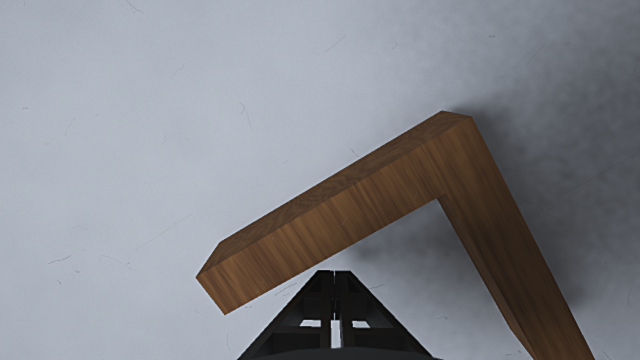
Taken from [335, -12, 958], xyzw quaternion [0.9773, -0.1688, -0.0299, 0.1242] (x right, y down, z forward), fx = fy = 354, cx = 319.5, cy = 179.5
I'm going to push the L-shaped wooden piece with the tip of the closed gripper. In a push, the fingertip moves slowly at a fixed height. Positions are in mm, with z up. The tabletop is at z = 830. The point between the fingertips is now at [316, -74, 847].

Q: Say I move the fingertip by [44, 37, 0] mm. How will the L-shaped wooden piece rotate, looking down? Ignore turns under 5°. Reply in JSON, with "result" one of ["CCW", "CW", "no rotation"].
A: {"result": "CW"}
